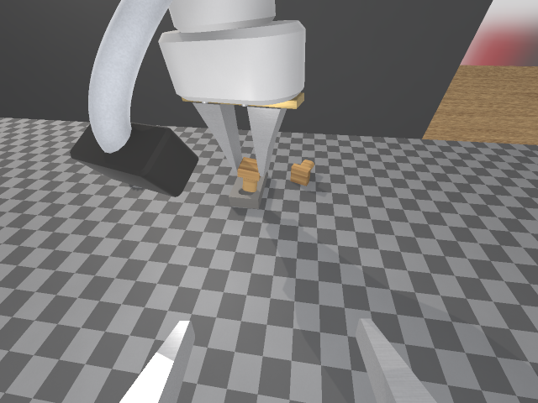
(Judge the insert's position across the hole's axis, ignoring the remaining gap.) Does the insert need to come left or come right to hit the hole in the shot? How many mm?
Left, 3.9 mm
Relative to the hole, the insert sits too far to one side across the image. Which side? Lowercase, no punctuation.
right
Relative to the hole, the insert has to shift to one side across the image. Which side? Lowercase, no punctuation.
left
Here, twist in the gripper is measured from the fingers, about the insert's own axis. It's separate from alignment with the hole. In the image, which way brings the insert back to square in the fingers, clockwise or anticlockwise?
clockwise
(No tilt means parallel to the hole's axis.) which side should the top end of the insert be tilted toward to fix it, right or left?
left
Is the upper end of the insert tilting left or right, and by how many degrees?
Right, 7 degrees
